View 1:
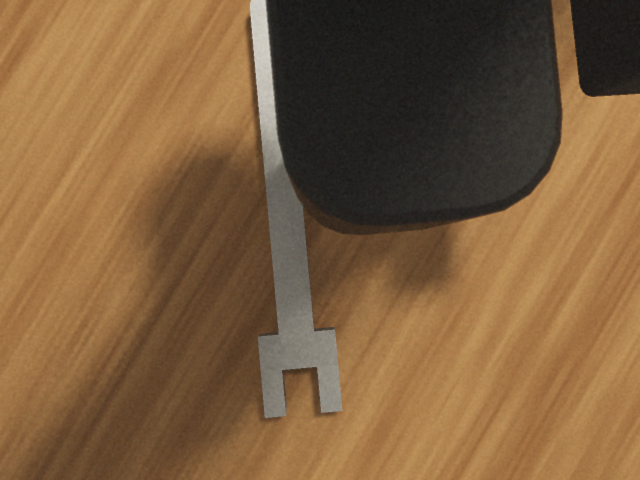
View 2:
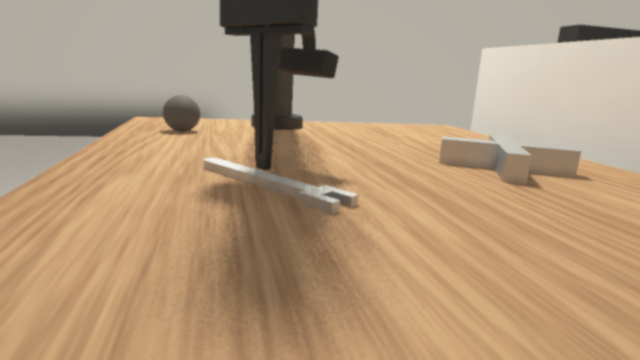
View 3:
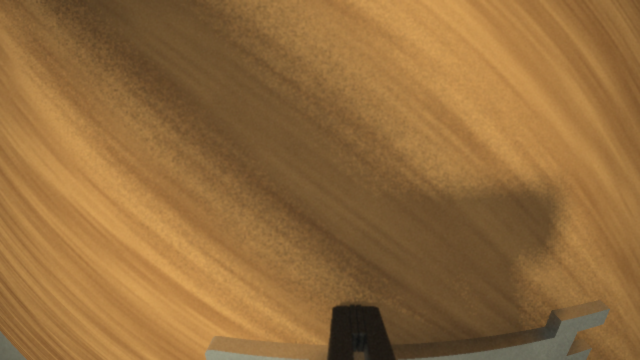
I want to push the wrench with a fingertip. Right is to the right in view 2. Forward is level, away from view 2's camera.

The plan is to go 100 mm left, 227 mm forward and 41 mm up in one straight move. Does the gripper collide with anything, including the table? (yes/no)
no
